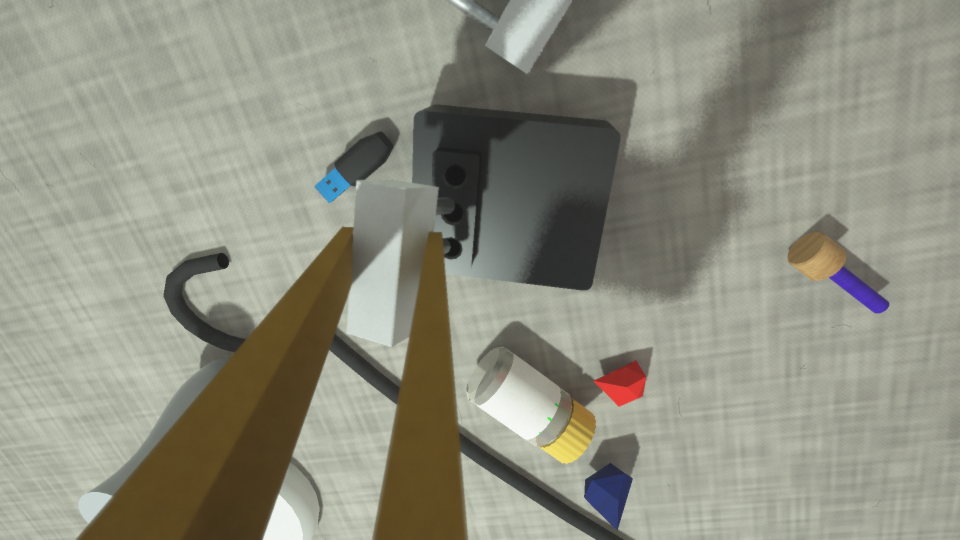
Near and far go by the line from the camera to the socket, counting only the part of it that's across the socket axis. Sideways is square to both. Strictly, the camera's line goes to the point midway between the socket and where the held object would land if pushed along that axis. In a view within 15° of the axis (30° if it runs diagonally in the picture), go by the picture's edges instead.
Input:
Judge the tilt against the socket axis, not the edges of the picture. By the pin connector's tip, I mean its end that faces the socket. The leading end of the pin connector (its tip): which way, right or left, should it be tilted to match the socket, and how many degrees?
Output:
Left, 20.0°

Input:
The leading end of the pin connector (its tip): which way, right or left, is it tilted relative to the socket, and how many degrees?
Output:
Right, 20.0°

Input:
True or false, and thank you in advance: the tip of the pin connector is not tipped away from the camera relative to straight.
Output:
False

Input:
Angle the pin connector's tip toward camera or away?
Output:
toward

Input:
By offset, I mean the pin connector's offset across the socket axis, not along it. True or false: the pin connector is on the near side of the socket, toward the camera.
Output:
False

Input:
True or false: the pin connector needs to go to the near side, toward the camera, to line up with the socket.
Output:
True

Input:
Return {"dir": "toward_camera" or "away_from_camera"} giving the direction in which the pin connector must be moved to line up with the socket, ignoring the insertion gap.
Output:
{"dir": "toward_camera"}
